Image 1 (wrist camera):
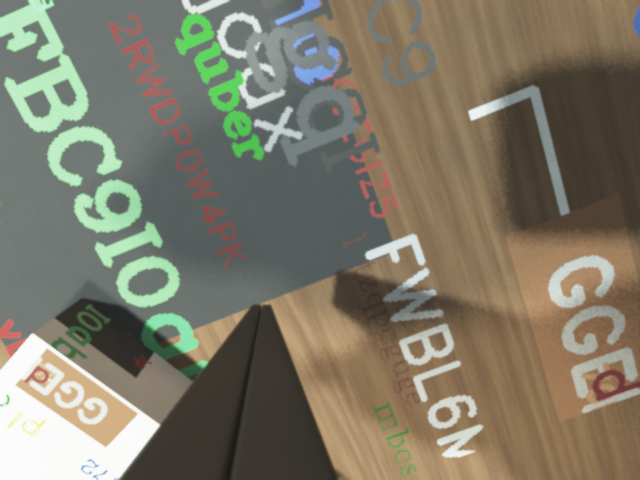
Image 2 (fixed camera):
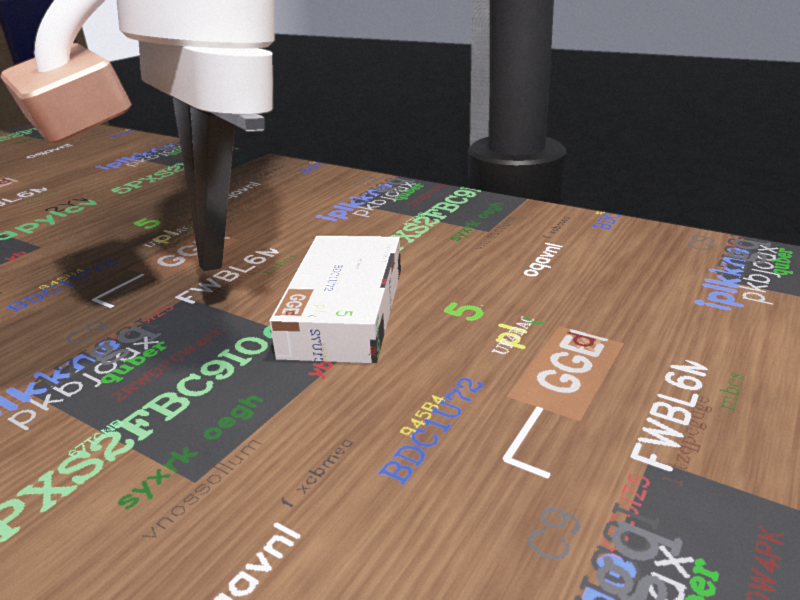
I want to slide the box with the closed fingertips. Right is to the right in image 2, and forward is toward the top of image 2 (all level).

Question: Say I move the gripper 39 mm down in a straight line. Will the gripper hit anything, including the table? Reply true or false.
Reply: true
